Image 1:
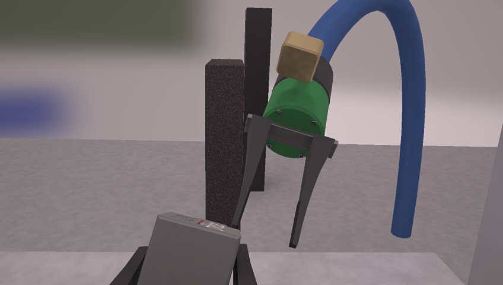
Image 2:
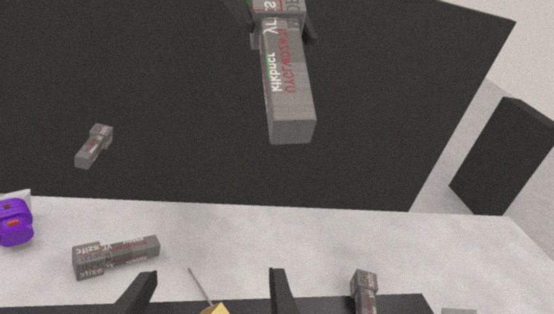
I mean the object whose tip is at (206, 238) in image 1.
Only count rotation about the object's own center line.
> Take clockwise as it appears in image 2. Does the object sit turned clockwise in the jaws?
no
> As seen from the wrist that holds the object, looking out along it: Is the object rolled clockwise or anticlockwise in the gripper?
clockwise
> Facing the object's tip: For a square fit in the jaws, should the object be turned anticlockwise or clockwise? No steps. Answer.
clockwise
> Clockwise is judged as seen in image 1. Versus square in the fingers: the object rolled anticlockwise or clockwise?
clockwise
